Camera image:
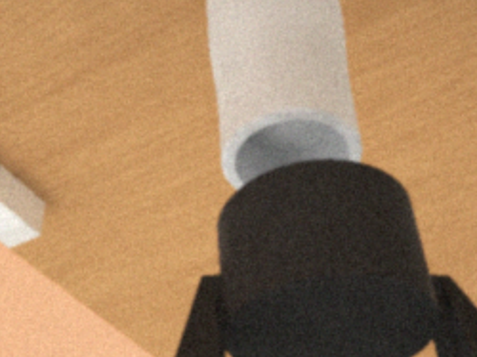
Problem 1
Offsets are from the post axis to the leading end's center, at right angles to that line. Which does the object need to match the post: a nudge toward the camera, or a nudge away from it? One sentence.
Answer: It needs a nudge away from the camera.
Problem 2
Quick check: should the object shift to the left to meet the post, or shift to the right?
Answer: It should shift to the left.
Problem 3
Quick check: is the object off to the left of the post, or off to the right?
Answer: It's off to the right.
